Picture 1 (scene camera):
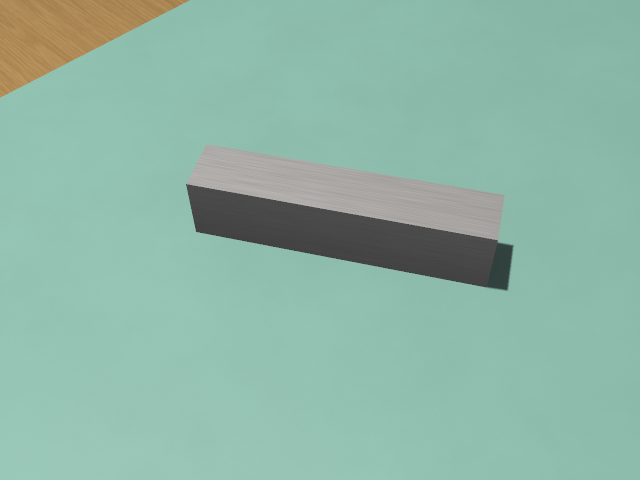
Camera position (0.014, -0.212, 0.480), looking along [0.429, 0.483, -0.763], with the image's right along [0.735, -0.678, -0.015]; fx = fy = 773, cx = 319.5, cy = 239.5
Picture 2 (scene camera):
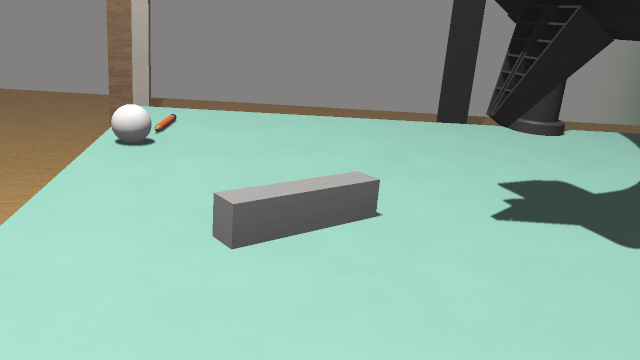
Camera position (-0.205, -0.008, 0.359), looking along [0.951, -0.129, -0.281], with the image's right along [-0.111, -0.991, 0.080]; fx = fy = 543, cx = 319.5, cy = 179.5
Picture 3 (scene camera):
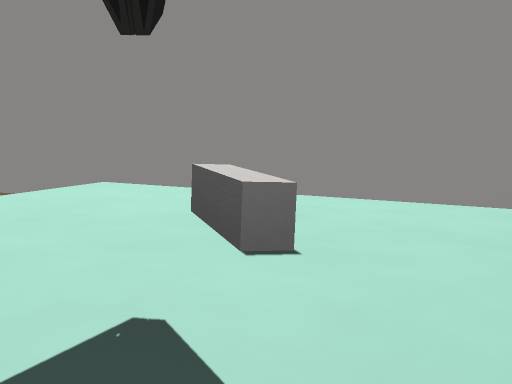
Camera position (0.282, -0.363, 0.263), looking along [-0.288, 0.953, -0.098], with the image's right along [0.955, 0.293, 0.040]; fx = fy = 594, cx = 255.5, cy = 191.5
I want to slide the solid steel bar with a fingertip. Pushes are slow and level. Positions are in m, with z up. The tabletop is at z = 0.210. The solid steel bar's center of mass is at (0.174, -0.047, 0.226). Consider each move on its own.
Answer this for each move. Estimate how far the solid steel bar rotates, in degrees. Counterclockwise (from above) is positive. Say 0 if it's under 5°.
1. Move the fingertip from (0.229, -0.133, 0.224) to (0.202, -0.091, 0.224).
0
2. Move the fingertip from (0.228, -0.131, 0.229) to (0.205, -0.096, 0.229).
0
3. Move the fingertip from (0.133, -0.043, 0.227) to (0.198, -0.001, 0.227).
-45
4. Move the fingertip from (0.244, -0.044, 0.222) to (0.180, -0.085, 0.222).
-32
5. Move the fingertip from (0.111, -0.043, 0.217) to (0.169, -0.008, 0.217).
-30
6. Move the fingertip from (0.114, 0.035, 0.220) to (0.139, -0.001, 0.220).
0
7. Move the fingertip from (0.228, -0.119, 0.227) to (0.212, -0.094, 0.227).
0
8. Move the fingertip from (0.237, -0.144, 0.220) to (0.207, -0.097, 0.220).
0
